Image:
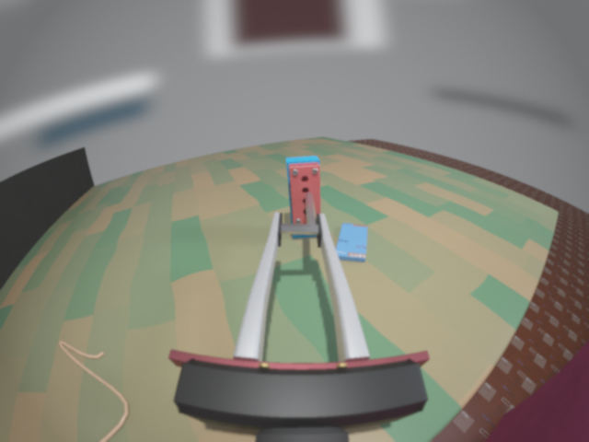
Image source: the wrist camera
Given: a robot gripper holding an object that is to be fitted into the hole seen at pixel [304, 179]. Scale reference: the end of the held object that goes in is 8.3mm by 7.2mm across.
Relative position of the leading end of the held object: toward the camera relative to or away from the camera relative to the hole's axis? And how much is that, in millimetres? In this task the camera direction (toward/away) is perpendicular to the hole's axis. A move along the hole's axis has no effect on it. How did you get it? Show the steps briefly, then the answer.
Tip at (308, 195), hole at (304, 179)
Gap along the axis ≈ 1.6 mm
Pushed straight in, it lands at (308, 194)
Its miss has a component of 15.8 px away from the camera
Scale that way ≈ 0.89 px/mm
Offset = 15.8 / 0.89 = 17.8 mm
=> Away, 17.8 mm

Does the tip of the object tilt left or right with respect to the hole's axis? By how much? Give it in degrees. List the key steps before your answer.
Tip at (308, 195)
50 mm back along its center line: (311, 217)
If it were straight, that would be at (315, 215)
The difference has a component of 4.7 px left
At about 1.14 px/mm, that's 4.7 / 1.14 = 4.1 mm
Its rear end leans asin(4.1 / 50) = 5° that way, so its tip points right
=> Right, 5 degrees

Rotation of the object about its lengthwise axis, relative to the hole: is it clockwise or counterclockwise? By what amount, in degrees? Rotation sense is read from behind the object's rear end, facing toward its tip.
Can't tell exactly from this view: probably between 25 degrees clockwise and 6 degrees counterclockwise. I'd look again from closer, or from another side.
